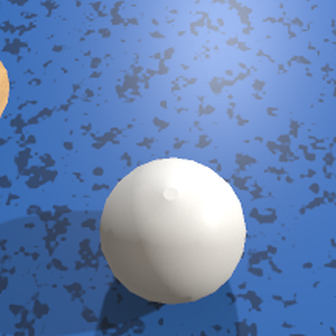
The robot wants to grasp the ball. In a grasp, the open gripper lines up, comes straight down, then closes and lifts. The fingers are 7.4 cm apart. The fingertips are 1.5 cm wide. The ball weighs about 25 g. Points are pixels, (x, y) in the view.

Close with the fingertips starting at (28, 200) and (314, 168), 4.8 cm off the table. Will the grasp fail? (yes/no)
yes
